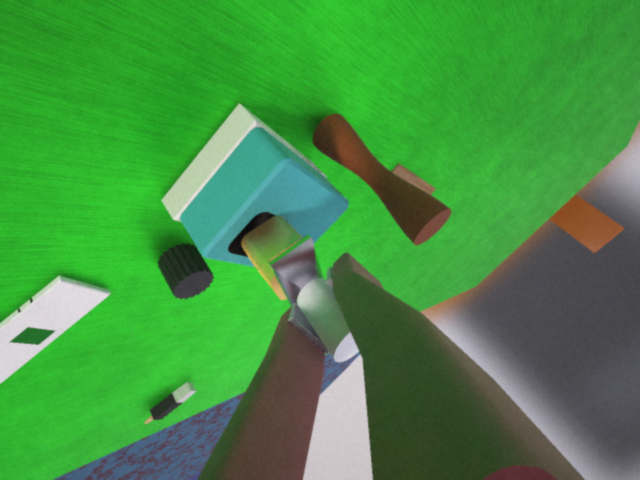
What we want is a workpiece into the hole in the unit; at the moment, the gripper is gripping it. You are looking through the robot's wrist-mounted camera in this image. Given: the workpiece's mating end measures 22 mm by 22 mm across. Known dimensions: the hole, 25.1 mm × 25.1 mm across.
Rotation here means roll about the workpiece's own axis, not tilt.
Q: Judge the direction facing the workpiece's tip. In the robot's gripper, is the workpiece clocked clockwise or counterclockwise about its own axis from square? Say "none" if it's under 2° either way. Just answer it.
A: Counterclockwise
